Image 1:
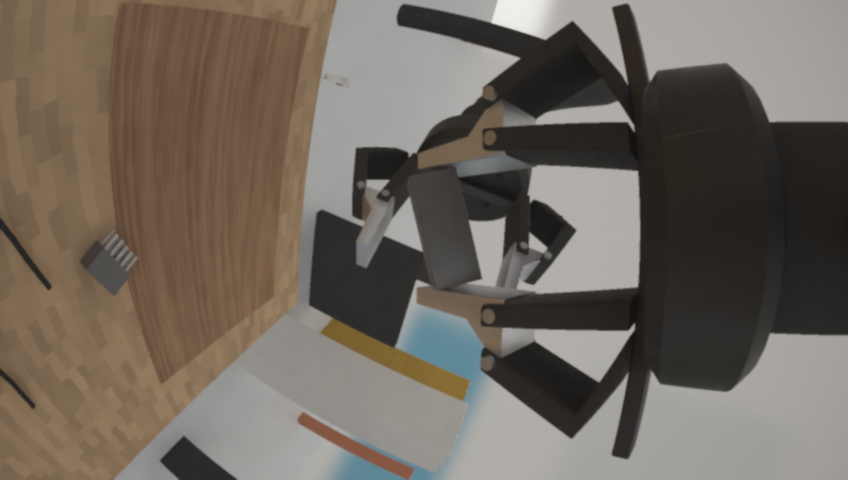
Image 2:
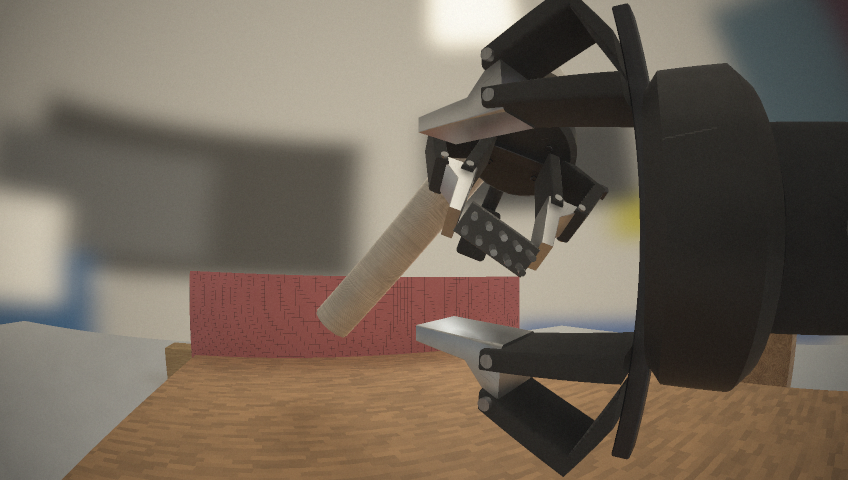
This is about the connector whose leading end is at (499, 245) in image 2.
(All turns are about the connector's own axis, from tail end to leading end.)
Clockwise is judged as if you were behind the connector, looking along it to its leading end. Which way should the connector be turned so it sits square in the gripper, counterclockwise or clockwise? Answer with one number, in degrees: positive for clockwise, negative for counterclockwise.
14
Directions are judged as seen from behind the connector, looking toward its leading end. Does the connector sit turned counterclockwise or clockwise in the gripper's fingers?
Counterclockwise
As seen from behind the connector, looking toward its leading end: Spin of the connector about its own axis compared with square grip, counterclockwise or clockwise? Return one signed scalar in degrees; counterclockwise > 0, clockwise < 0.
14
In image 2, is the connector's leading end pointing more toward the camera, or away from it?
Toward
